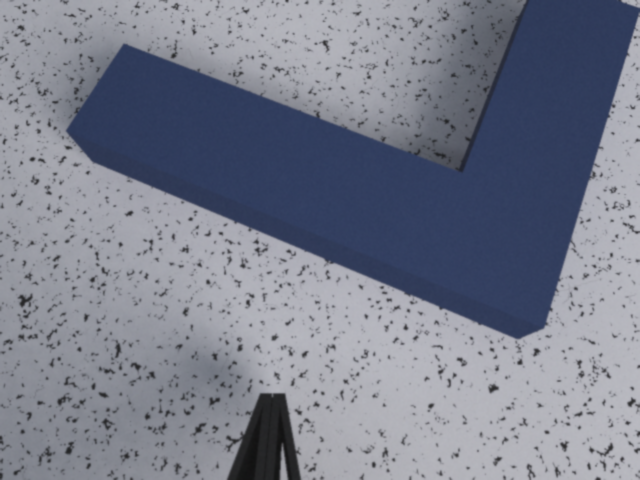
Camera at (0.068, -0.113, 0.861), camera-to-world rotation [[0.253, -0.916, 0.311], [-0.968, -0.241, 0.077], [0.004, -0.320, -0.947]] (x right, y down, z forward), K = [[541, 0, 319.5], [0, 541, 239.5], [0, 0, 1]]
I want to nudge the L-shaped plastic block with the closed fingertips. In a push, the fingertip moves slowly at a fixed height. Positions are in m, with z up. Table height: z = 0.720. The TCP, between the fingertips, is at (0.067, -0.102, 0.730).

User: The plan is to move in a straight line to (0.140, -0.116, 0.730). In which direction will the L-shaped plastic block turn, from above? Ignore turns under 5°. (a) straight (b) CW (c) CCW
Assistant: a

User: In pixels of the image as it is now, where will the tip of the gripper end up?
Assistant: (398, 149)

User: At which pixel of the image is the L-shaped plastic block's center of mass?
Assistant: (398, 156)

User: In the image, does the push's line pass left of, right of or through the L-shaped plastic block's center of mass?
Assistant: Through it
